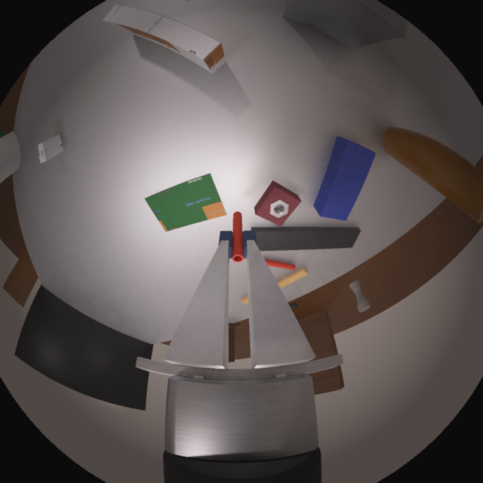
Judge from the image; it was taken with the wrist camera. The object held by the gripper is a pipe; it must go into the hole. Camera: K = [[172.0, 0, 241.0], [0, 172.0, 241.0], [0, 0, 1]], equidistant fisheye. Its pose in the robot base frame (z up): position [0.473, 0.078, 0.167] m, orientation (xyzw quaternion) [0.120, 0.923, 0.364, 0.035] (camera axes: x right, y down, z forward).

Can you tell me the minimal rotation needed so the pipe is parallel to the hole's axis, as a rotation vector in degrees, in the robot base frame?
[0, 0, 0]
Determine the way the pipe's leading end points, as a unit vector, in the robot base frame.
[0.00, 0.00, -1.00]
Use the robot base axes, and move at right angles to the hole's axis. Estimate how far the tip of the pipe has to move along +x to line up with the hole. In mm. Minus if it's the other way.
-42.7
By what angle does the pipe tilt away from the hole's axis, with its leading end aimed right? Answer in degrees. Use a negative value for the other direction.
0
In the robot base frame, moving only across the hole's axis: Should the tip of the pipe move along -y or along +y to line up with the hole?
+y
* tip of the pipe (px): (237, 215)
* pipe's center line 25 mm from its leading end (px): (237, 231)
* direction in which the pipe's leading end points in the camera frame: [-0.02, -0.68, 0.73]
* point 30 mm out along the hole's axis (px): (285, 227)
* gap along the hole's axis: 8.0 mm
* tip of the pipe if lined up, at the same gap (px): (281, 213)
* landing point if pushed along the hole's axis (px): (237, 210)
